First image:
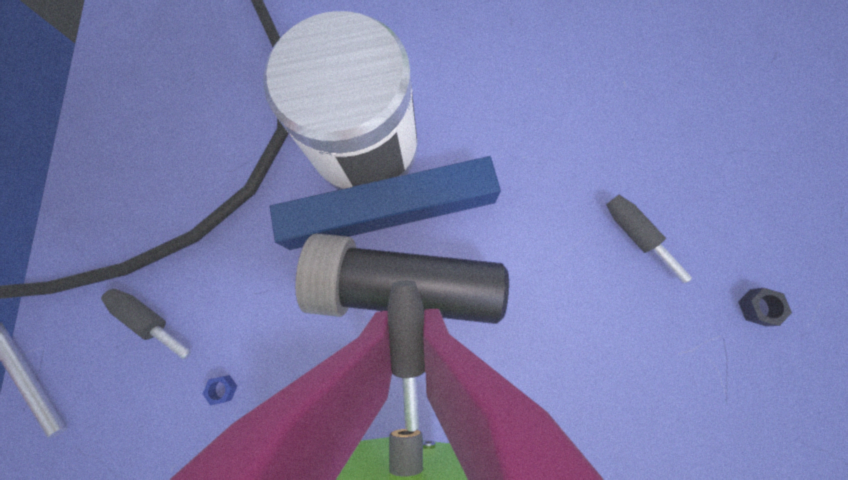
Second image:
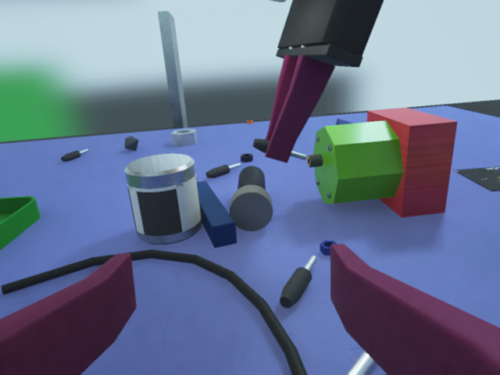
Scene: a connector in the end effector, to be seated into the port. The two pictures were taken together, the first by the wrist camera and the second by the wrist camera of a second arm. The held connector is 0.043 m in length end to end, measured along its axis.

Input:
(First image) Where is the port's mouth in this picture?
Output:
[405, 432]
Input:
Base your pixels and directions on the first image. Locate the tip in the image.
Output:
[412, 428]
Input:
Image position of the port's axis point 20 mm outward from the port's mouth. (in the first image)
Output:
[405, 360]
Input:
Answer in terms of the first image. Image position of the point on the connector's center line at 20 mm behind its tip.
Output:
[408, 362]
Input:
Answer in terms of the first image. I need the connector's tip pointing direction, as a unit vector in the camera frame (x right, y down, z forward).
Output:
[0.05, 0.98, 0.17]
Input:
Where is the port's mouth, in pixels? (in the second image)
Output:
[308, 161]
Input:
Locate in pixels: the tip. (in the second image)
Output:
[305, 157]
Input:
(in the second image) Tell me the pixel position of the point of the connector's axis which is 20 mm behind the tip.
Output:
[281, 150]
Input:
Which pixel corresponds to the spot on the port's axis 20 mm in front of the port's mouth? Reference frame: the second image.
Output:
[283, 163]
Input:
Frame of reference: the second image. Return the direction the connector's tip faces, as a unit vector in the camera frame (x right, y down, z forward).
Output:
[0.94, 0.25, 0.23]
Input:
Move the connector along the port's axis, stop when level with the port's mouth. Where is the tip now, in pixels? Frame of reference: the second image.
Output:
[307, 157]
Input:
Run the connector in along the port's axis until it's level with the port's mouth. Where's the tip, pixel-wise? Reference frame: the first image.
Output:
[412, 434]
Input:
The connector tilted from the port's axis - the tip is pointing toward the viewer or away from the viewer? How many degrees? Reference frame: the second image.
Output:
8° away
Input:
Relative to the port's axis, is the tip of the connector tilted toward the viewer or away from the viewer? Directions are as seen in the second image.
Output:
away
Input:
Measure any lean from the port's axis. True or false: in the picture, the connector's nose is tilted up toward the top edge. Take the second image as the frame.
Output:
False
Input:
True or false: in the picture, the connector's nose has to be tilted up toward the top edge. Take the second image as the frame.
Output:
True
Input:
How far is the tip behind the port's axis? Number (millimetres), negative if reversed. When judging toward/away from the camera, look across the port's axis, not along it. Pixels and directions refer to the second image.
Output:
1.2
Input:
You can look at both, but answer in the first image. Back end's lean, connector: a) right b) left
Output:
b
